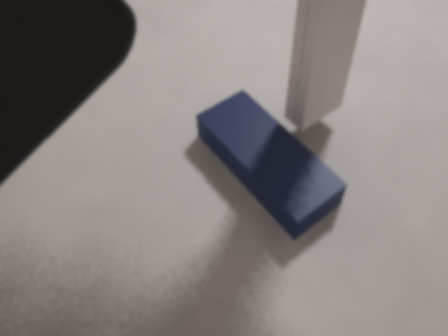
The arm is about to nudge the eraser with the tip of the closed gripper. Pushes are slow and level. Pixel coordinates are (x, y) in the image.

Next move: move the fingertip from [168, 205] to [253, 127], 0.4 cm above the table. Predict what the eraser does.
It slides, and turns clockwise by about 45° (seen from above).
